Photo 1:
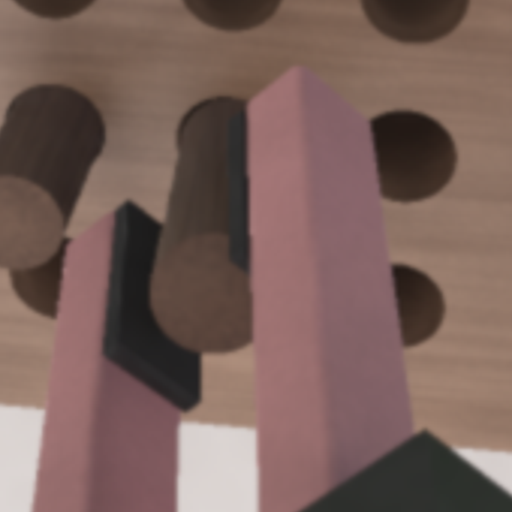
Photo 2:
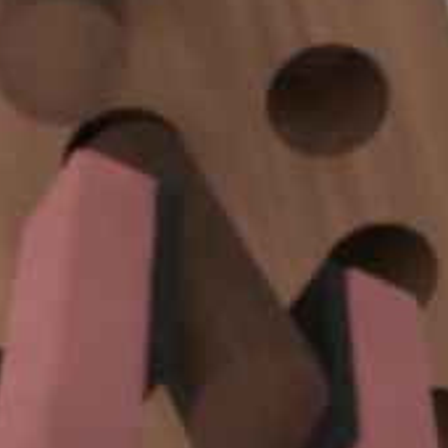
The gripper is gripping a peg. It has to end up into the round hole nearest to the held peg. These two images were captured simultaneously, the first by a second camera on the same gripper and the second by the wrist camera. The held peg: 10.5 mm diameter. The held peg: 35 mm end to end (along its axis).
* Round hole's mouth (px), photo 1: [227, 143]
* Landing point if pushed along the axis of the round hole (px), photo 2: [132, 167]
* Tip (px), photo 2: [133, 174]
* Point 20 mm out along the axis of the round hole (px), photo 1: [200, 253]
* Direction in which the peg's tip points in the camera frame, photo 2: [-0.33, -0.32, 0.89]
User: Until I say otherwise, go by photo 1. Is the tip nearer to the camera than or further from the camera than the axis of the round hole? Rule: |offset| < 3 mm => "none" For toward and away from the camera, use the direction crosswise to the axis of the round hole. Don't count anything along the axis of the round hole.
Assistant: none
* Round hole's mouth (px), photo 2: [125, 164]
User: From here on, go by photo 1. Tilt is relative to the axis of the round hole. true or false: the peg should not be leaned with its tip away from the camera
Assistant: true
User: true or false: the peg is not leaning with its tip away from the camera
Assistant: false
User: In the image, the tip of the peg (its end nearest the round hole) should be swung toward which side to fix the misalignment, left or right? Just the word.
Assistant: right
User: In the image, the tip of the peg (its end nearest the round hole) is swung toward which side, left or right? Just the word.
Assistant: left
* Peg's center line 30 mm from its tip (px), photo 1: [216, 267]
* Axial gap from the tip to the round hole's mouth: 1.2 mm
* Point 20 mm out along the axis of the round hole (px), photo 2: [137, 285]
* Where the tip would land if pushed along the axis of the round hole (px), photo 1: [231, 139]
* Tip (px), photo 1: [230, 145]
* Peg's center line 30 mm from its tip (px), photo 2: [238, 371]
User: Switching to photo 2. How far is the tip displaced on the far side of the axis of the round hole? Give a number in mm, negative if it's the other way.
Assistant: 0.3
